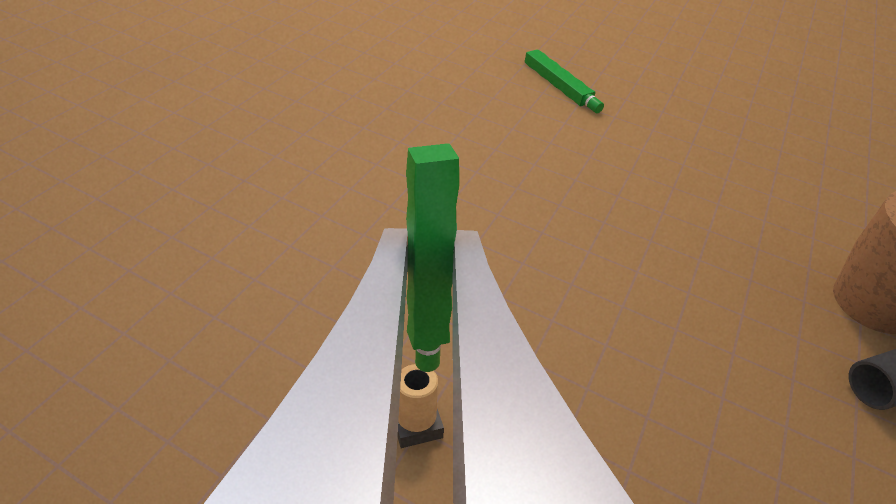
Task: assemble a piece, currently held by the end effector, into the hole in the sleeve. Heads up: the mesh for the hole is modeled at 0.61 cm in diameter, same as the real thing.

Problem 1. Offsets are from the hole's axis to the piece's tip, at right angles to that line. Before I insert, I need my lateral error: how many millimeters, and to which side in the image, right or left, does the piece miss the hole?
2.4 mm, right
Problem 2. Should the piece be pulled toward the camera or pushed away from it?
pushed
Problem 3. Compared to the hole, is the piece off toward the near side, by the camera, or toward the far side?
Toward the near side, 8.4 mm.
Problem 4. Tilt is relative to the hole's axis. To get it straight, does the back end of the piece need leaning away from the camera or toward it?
Toward the camera
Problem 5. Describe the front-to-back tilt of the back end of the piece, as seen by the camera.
Leaning away from the camera
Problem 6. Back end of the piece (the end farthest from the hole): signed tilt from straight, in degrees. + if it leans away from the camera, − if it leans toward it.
2°
